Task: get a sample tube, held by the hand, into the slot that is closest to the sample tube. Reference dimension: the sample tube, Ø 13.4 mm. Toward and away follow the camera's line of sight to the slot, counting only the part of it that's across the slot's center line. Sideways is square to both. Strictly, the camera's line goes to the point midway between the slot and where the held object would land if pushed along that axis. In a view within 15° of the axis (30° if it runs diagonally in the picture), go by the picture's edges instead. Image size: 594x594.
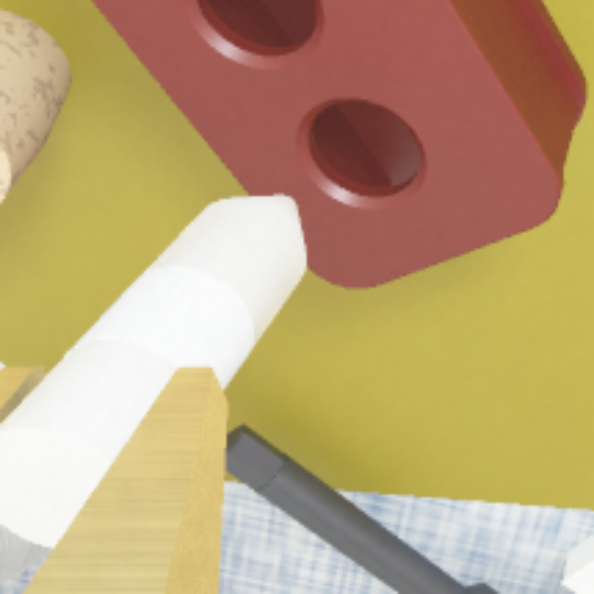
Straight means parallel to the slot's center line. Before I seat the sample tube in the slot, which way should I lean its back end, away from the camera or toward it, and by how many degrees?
Away from the camera, by 7 degrees.
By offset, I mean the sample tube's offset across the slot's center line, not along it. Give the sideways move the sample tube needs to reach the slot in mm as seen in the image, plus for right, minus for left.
+5.4 mm
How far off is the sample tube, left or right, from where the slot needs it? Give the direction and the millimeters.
5.4 mm left
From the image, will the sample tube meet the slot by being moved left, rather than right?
No
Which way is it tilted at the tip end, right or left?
right
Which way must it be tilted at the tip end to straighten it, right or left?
left
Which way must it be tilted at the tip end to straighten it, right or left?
left
